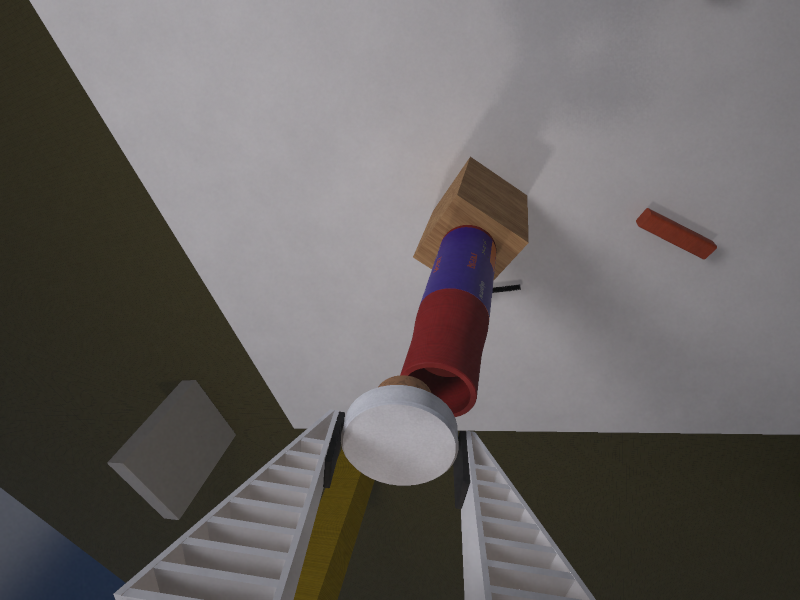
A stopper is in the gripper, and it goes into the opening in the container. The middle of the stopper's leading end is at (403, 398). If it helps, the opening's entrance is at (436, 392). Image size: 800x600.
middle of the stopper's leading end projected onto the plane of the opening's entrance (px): (412, 370)

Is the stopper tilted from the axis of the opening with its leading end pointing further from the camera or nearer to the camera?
further

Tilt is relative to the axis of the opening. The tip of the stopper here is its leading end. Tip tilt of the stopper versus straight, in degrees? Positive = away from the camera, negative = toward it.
+9.0°
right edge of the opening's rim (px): (469, 401)

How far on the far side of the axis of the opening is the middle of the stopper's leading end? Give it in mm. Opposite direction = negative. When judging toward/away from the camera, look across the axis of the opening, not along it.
-9.0

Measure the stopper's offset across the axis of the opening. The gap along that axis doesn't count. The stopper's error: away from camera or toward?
Toward the camera.
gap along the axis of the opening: 15.6 mm

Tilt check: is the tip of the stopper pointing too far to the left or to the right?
left

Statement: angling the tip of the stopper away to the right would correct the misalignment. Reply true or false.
true
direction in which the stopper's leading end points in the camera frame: [0.08, -0.47, 0.88]
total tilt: 11.9 deg
